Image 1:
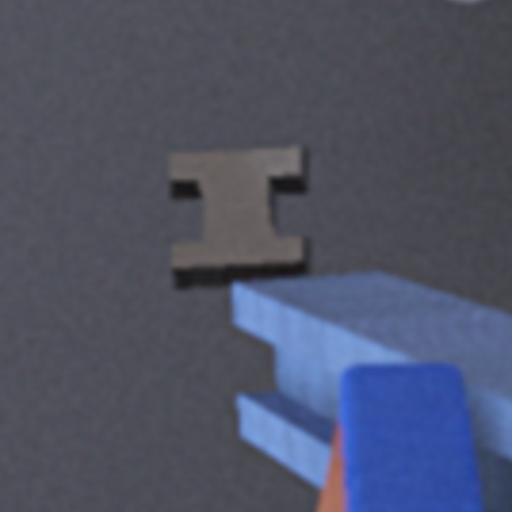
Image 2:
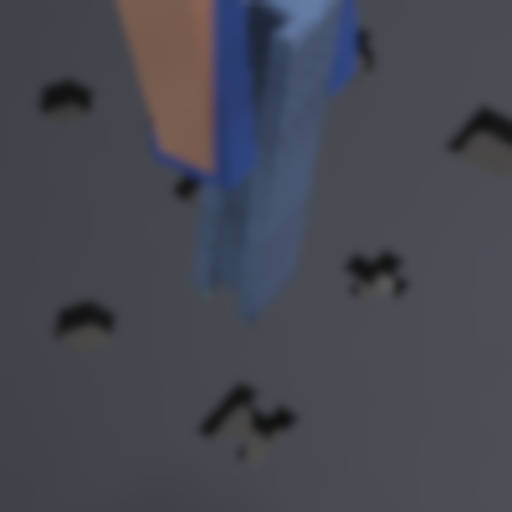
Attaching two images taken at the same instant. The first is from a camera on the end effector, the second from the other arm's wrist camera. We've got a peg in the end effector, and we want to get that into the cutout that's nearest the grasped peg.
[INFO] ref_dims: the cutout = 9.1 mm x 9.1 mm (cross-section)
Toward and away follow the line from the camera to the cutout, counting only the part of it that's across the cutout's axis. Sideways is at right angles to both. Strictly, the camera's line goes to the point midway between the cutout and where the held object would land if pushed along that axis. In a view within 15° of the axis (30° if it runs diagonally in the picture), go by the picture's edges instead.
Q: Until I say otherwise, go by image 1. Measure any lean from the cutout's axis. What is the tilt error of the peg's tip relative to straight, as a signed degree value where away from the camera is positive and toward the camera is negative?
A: +7°
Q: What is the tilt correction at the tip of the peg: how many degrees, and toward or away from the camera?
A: 7° toward the camera
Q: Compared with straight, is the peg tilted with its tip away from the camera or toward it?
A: It's tilted with its tip away from the camera.
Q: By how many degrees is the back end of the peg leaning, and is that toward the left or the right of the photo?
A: 10°, toward the right.
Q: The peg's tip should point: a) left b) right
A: b
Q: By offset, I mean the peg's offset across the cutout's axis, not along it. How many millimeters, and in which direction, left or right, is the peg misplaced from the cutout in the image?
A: 0.8 mm, right
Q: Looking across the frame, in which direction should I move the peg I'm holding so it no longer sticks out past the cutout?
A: To the left.
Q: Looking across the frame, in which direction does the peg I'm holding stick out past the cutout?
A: To the right.
